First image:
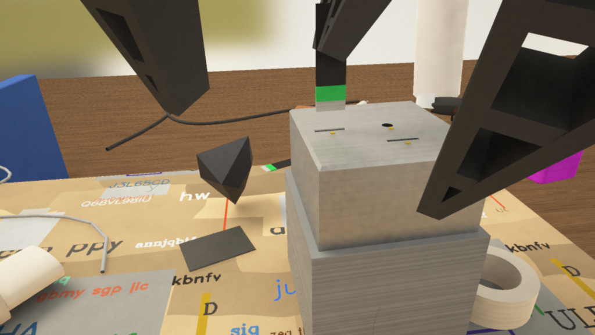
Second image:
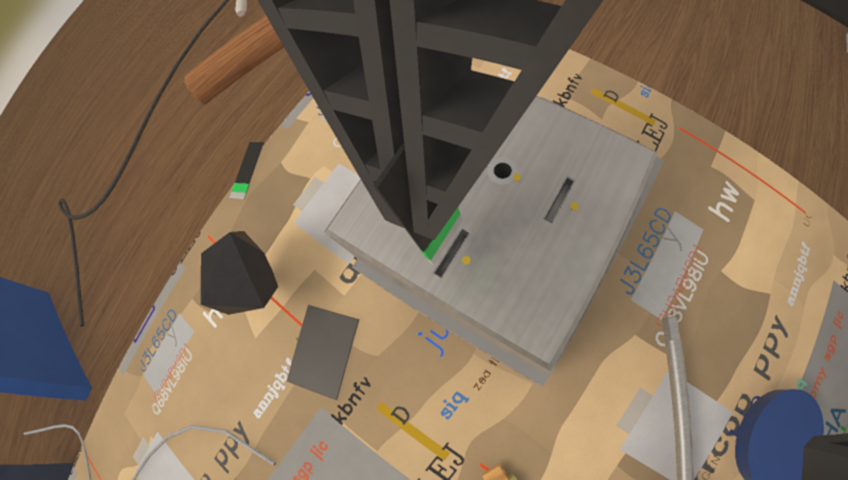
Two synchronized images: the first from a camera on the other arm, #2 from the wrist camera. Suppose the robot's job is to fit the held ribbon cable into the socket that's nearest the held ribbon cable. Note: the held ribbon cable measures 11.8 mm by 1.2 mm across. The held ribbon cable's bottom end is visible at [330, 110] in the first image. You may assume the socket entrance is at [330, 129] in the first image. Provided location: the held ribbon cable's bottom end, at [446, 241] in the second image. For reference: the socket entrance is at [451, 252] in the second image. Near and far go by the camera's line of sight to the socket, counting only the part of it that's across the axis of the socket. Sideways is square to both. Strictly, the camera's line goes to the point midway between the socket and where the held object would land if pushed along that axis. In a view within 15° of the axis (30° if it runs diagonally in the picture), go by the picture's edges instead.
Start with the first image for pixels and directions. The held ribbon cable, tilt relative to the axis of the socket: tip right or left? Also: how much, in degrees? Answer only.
0°
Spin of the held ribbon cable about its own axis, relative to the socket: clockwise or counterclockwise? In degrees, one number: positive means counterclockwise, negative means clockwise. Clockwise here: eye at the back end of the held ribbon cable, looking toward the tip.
0
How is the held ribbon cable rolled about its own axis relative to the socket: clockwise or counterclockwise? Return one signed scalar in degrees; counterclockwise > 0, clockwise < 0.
0
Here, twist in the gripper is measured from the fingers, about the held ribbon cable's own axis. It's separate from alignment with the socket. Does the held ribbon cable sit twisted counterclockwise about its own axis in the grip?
no
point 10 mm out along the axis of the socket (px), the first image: [330, 106]
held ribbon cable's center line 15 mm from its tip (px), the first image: [330, 72]
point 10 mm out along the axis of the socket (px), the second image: [445, 239]
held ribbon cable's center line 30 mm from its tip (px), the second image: [416, 181]
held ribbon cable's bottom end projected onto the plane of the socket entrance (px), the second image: [451, 252]
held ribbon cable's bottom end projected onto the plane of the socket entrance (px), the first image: [330, 129]
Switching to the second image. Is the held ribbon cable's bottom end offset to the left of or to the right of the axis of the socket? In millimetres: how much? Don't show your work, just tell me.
0 mm
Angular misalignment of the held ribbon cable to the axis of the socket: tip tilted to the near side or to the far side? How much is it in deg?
0°
